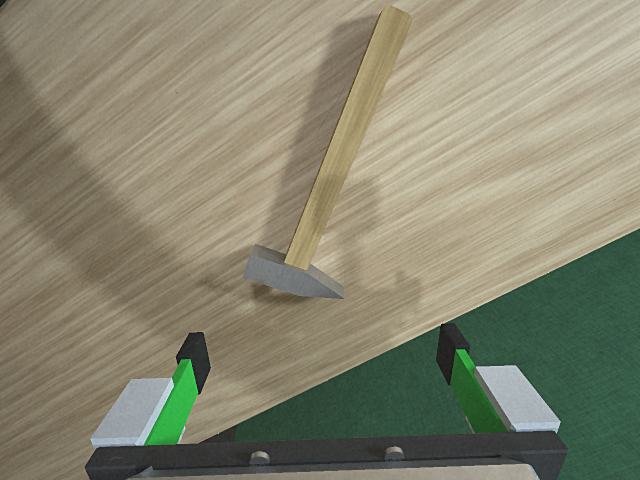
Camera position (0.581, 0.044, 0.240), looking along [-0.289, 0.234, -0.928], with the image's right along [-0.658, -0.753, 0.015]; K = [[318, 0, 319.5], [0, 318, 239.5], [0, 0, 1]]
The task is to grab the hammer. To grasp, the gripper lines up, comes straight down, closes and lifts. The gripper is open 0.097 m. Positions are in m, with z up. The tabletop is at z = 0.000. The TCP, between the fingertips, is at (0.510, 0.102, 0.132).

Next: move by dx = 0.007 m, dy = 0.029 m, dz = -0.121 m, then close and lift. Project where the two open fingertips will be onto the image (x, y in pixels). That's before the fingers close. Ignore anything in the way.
(224, 259) and (346, 254)

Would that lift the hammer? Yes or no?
Yes

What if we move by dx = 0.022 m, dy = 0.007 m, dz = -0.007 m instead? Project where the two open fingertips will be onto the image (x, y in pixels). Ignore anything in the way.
(162, 318) and (389, 310)

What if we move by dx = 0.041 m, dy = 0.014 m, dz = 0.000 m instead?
(104, 307) and (350, 298)

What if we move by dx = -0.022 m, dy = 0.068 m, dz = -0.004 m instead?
(153, 444) and (346, 437)

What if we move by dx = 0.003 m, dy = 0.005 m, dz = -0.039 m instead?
(220, 302) and (401, 295)

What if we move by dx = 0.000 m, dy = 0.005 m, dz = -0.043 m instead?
(226, 300) and (402, 294)

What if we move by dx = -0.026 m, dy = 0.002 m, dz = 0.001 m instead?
(249, 389) and (467, 381)

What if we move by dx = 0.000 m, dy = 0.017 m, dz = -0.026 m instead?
(201, 332) and (391, 325)

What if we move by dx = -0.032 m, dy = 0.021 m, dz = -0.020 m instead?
(239, 382) and (424, 375)
